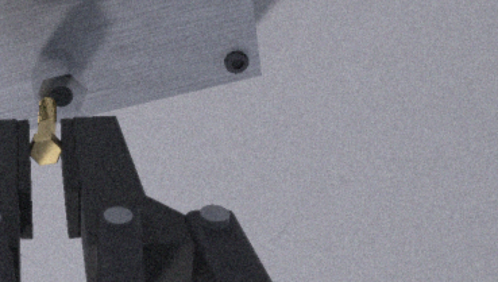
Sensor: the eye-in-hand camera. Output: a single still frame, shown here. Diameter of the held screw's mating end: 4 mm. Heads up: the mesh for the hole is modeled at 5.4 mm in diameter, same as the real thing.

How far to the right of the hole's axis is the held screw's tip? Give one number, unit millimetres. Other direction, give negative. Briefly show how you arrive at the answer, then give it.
Tip at [48, 104], hole at [61, 96]
Gap along the axis ≈ 0.4 mm
Pushed straight in, it lands at [47, 103]
Its miss has a component of 14.5 px left
Scale that way ≈ 4.49 px/mm
Offset = 14.5 / 4.49 = 3.2 mm
=> -3.2

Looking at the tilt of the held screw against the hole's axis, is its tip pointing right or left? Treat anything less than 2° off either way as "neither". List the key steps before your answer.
Tip at [48, 104]
20 mm back along its center line: [45, 149]
If it were straight, that would be at [56, 151]
The difference has a component of 10.1 px left
At about 4.96 px/mm, that's 10.1 / 4.96 = 2.0 mm
Its tail end leans asin(2.0 / 20) = 6° that way, so its tip points right
=> right

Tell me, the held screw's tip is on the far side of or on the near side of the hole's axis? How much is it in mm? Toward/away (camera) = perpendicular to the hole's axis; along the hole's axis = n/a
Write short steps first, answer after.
Tip at [48, 104], hole at [61, 96]
Gap along the axis ≈ 0.4 mm
Pushed straight in, it lands at [47, 103]
Its miss has a component of 4.5 px to the far side
Scale that way ≈ 3.91 px/mm
Offset = 4.5 / 3.91 = 1.2 mm
=> far side, 1.2 mm

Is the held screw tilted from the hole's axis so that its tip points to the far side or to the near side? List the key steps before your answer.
If it were straight, the held screw would be seen about 29° from end-on
It's seen about 27° from end-on
Its tail end leans 29 - 27 = 2° to the near side, so its tip points to the far side
=> far side
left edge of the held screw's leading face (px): [39, 105]
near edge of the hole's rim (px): [59, 86]
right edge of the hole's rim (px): [73, 94]
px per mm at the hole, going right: 4.5
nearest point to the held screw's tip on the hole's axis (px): [61, 97]
